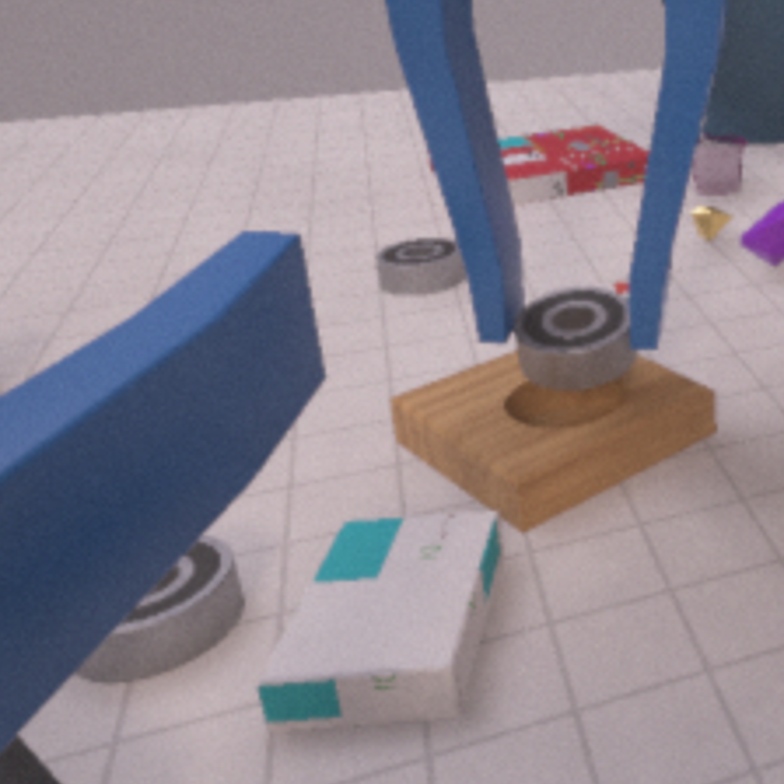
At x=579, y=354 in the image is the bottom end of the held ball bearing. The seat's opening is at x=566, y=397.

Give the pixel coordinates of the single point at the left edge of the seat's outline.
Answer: x=504, y=405

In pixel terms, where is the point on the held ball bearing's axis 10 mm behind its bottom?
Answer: x=575, y=324

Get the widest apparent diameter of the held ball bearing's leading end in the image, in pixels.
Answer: 119

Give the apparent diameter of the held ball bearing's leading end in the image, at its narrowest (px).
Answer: 67

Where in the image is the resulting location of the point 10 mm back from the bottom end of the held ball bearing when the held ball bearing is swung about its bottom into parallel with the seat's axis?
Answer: x=576, y=321

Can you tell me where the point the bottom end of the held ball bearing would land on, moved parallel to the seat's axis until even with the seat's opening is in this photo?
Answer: x=582, y=386

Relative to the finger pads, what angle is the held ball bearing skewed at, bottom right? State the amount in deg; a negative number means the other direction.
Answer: 3

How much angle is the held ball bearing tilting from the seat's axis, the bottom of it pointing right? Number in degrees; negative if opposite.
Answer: 2

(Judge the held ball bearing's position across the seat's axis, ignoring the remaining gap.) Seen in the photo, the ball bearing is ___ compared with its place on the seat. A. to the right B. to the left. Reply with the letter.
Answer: A

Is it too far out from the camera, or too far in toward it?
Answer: Too far out from the camera, 5 mm.

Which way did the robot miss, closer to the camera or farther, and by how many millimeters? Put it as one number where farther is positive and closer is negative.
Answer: +5 mm

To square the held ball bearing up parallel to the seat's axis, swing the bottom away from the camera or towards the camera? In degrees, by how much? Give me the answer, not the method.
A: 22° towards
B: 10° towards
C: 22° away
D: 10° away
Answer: B
